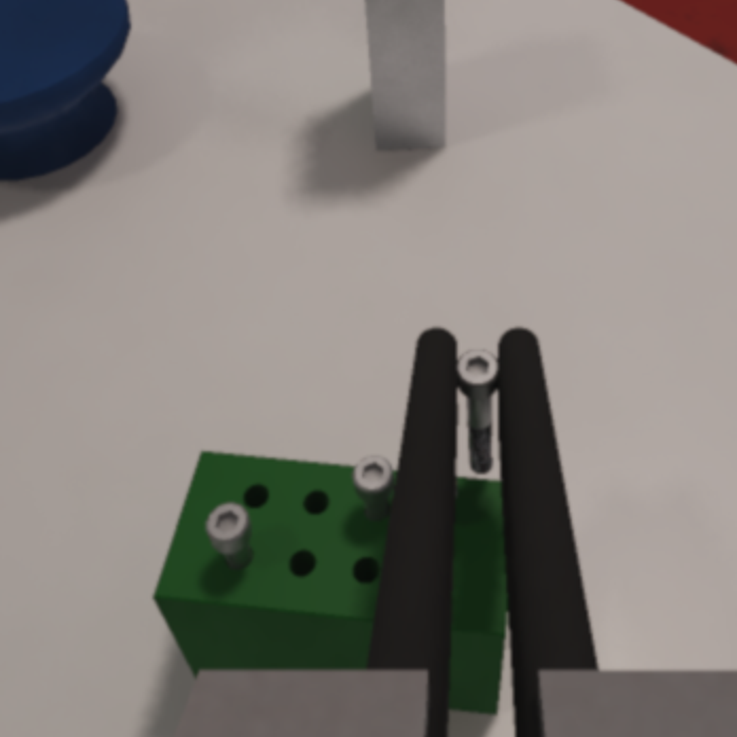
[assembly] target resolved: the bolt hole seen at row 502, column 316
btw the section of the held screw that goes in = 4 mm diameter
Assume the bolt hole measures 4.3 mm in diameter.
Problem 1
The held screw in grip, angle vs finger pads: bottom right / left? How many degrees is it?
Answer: right, 1 deg
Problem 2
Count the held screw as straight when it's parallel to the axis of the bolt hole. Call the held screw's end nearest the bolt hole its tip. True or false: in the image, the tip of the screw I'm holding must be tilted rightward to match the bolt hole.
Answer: False
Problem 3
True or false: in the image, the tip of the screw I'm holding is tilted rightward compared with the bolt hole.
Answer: True
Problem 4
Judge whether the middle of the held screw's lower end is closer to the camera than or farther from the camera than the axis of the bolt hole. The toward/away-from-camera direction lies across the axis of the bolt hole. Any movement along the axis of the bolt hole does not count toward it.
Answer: farther
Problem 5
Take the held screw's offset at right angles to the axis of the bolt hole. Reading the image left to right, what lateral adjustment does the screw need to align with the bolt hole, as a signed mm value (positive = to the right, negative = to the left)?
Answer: -27 mm
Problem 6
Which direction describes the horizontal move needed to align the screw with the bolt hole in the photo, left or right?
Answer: Left
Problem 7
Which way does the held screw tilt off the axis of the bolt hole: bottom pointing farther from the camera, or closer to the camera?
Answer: farther
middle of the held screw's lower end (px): (481, 463)
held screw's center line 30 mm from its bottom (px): (477, 367)
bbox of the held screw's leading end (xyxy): [469, 452, 493, 475]
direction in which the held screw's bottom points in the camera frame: [0.02, 0.69, 0.73]
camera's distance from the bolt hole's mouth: 16.9 cm
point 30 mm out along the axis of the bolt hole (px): (295, 402)
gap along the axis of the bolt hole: 4 mm
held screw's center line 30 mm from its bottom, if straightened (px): (486, 358)
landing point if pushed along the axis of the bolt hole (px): (480, 475)
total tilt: 4 deg
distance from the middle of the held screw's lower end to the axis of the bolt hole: 27 mm
